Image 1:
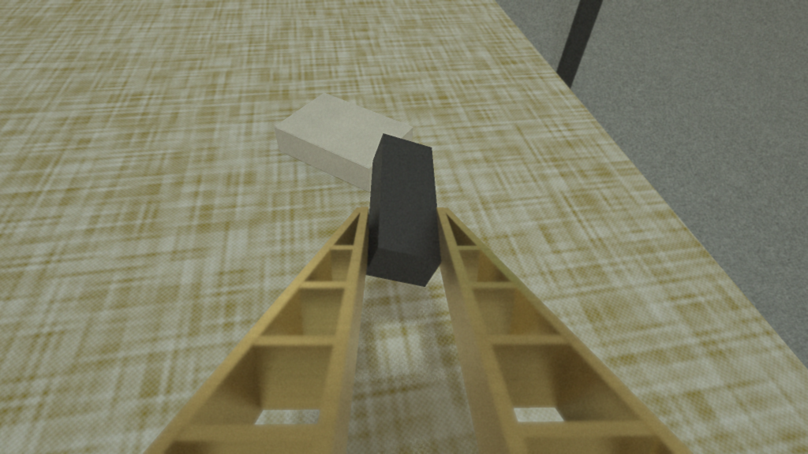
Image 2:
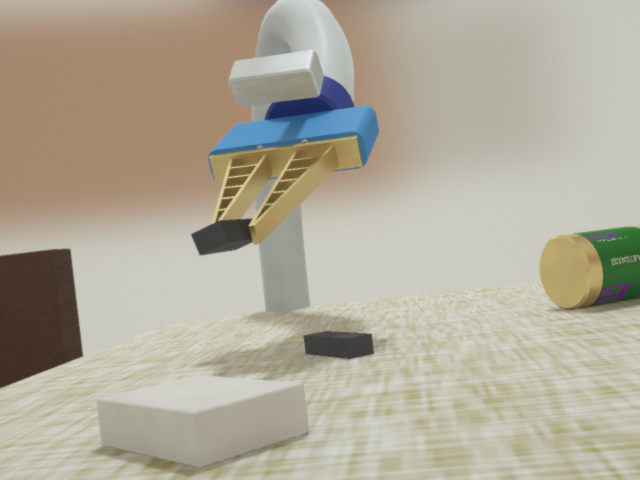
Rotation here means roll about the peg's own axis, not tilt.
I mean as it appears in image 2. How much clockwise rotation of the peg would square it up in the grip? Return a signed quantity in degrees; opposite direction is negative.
18.1
